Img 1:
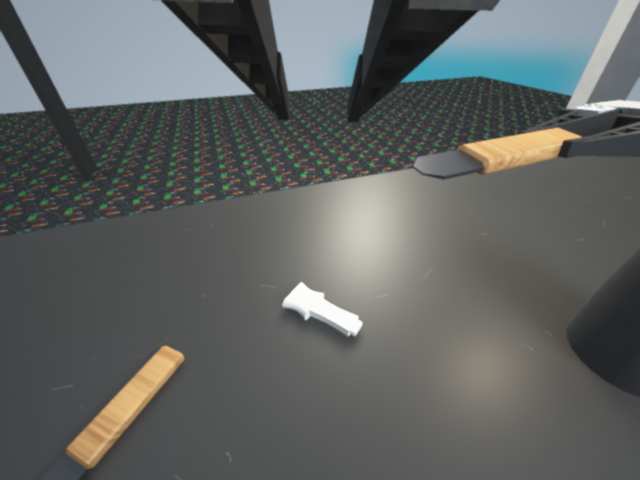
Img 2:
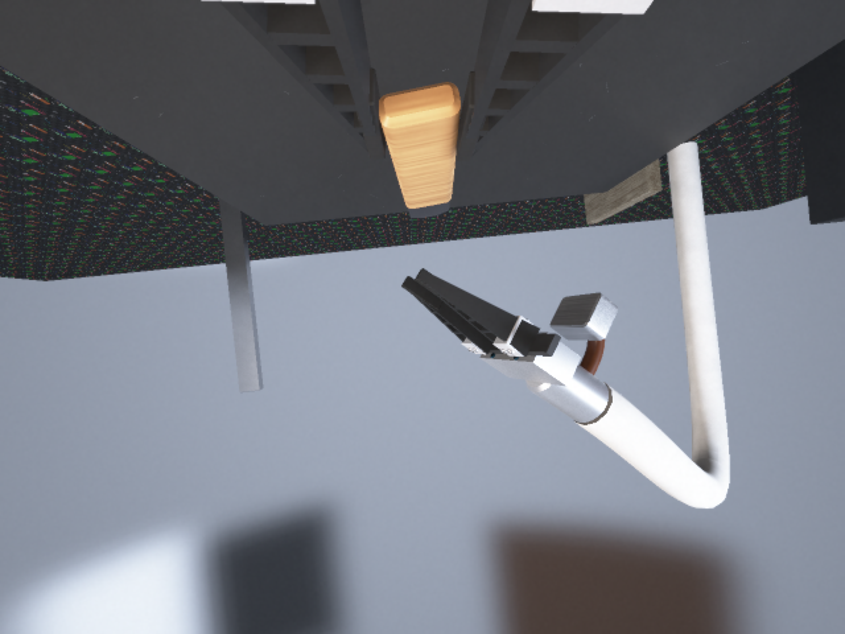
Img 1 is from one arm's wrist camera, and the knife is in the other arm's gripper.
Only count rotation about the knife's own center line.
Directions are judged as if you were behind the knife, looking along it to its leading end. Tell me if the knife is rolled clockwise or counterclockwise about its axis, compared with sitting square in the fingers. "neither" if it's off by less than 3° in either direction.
Counterclockwise
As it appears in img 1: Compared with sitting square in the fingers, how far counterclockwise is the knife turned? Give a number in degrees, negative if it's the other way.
-11
